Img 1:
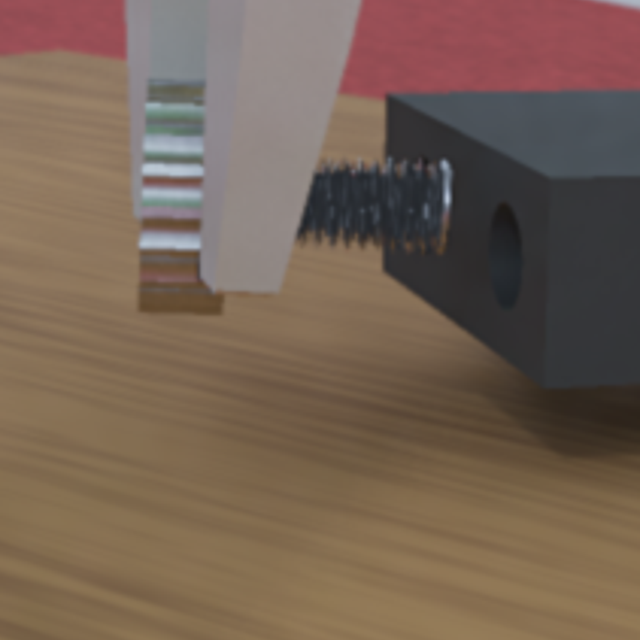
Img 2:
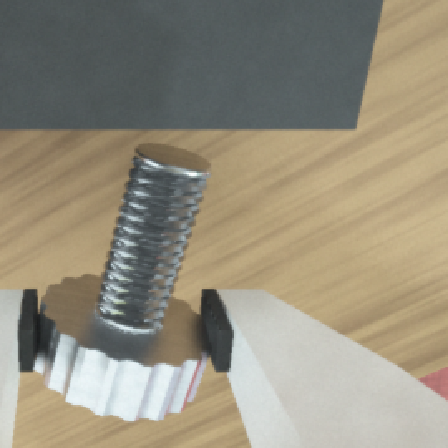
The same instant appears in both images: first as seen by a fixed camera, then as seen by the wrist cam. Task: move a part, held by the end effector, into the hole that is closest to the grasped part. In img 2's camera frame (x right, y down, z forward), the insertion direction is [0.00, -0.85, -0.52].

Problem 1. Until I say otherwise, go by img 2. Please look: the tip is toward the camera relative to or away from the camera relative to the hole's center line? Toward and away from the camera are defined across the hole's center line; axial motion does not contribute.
Toward
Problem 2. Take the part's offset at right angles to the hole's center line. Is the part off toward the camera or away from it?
toward
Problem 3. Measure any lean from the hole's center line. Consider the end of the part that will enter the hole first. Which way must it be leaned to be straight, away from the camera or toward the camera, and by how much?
Toward the camera, 4°
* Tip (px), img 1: (446, 207)
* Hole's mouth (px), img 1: (505, 256)
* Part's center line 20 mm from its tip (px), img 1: (284, 201)
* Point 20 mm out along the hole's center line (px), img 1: (348, 262)
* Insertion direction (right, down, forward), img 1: [0.93, -0.03, 0.37]
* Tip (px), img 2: (174, 156)
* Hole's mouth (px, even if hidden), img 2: (214, 104)
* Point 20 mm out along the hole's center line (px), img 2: (201, 230)
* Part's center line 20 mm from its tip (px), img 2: (139, 277)
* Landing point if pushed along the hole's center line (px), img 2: (177, 114)
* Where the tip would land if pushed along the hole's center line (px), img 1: (491, 206)
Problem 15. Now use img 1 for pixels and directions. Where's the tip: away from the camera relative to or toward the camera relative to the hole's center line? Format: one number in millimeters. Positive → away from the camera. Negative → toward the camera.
+5.0
